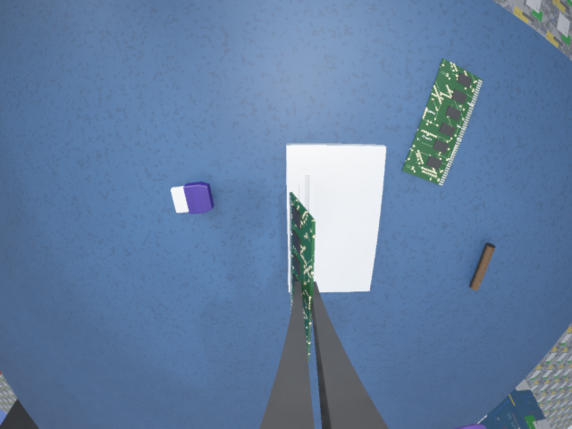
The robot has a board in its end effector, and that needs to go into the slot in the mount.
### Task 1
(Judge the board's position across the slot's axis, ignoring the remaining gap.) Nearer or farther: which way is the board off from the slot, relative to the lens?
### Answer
Nearer

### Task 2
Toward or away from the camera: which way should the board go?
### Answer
Away from the camera

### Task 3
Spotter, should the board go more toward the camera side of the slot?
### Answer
No

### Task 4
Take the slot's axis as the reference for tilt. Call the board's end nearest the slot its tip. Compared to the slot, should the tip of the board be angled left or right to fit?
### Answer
Right.

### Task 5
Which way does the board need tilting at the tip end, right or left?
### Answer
Right

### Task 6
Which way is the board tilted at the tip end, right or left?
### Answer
Left

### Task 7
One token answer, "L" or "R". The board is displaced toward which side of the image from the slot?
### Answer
L
